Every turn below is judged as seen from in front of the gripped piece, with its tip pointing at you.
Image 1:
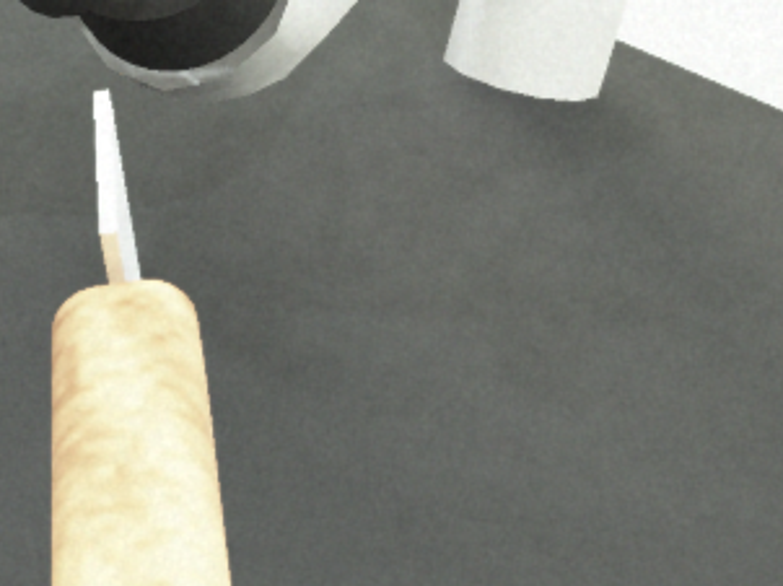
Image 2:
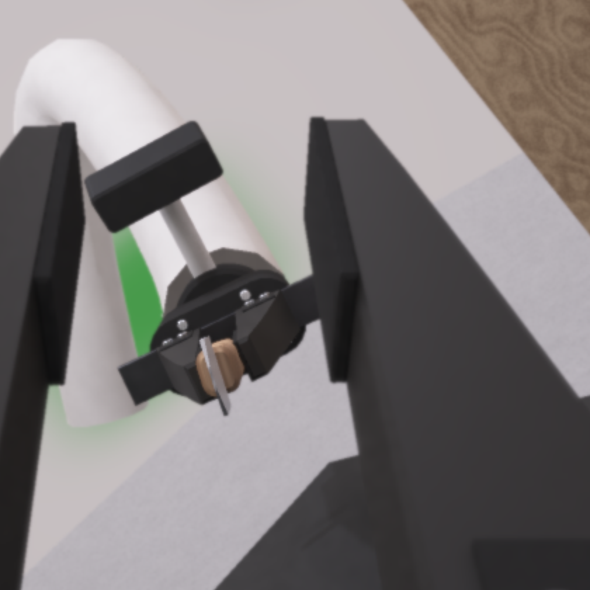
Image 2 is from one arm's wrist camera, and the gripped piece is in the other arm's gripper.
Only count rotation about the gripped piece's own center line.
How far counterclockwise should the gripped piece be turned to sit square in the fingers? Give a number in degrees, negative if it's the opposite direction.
8
